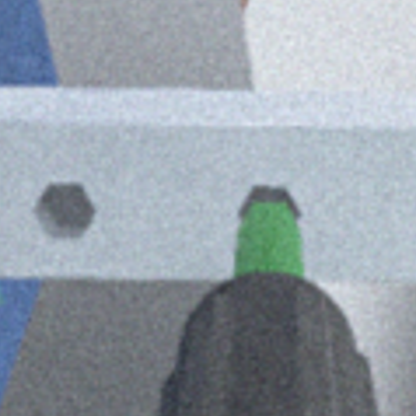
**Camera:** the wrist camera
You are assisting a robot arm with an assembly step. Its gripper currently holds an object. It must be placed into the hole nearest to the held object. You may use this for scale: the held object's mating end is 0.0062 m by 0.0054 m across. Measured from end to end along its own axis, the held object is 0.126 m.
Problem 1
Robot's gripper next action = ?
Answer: It's lined up and straight, so slide it straight in.
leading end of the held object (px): [268, 230]
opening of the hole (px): [269, 214]
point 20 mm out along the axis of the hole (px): [268, 254]
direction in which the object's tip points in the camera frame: [0.01, -0.25, 0.97]

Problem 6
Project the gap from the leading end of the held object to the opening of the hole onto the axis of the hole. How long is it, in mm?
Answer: Can't tell exactly when looking along the axis: about 0 to 18 mm. A side view would help.
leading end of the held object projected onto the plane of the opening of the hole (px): [269, 214]
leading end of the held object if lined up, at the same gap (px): [269, 230]
